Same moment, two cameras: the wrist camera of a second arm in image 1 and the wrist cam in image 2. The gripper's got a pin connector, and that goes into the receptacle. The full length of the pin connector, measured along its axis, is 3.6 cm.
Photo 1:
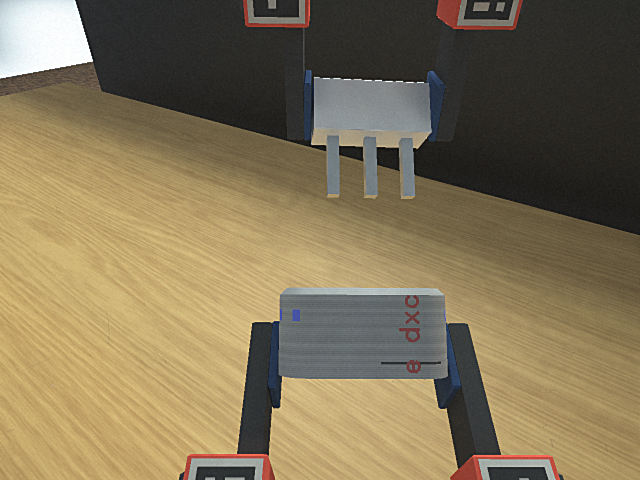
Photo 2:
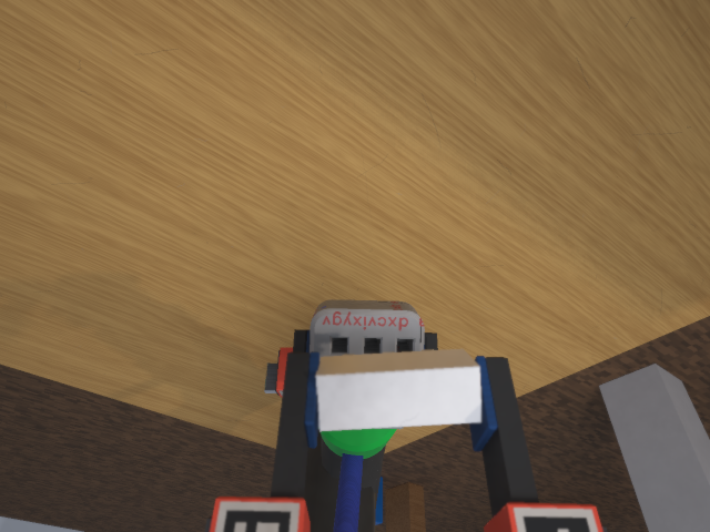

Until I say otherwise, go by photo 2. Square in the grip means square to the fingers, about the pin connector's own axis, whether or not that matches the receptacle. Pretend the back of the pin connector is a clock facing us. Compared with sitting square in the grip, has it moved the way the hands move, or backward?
It has moved backward, 5°.
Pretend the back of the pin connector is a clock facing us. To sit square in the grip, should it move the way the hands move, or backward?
It should move the way the hands move, 5°.
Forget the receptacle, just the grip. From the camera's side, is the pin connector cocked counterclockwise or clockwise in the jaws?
counterclockwise
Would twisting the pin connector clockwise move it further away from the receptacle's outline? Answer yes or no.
No
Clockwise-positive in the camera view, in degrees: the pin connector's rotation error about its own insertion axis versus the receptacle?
-5°
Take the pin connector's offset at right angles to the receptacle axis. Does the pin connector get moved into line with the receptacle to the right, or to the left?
left
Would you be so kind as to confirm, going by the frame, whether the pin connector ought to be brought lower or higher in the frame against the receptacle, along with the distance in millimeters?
Lower, 5 mm
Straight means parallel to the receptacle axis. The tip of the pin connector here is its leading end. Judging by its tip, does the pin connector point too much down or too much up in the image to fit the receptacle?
down
